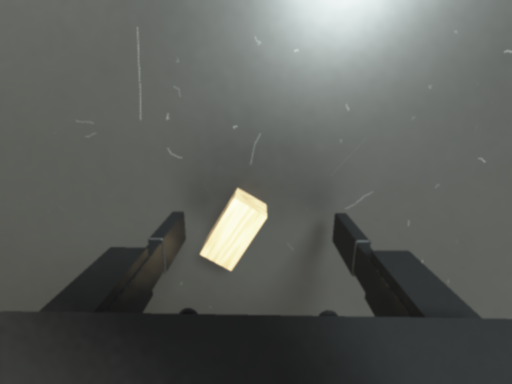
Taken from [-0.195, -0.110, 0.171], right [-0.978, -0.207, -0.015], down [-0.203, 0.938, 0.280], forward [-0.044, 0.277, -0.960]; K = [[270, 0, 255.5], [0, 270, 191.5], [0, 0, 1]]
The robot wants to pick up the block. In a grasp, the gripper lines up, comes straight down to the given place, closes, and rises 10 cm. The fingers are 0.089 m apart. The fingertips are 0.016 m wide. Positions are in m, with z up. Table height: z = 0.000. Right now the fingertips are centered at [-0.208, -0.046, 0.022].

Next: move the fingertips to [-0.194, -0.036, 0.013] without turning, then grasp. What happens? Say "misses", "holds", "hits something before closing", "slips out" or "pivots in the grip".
holds
